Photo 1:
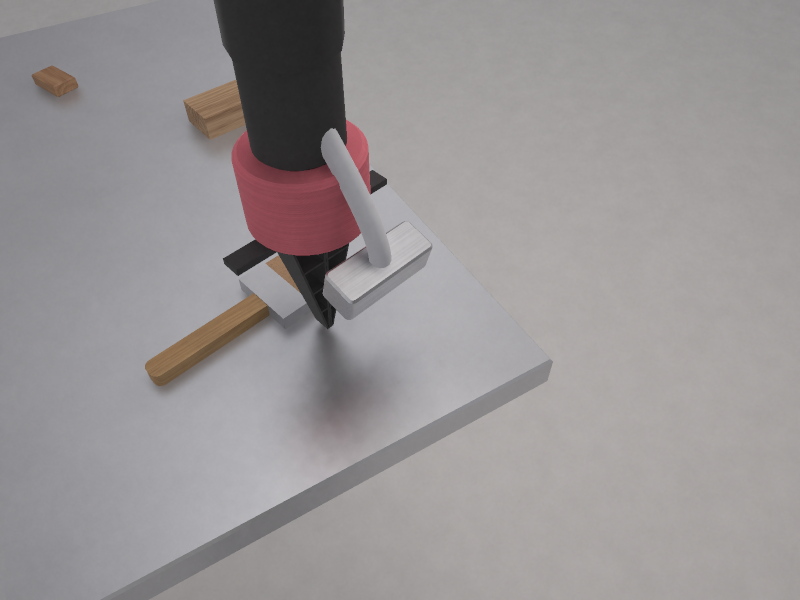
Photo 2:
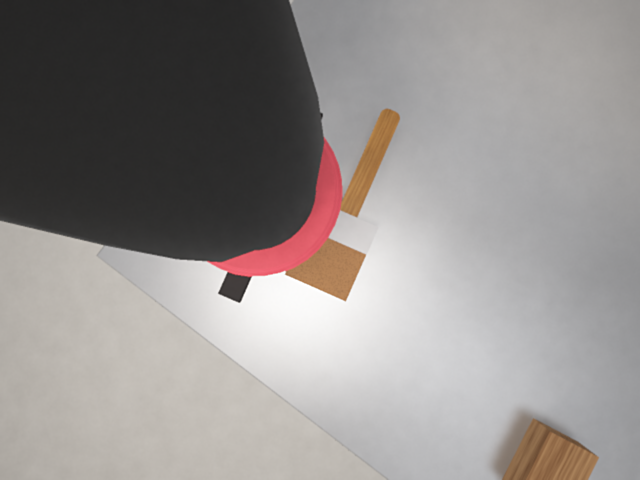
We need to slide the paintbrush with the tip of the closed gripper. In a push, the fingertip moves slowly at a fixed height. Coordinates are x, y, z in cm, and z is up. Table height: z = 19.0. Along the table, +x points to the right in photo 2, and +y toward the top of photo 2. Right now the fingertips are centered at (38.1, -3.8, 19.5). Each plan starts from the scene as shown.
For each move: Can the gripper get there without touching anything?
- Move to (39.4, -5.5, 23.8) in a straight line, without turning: Yes.
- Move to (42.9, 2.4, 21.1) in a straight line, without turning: Yes.
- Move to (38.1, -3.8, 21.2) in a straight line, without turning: Yes.
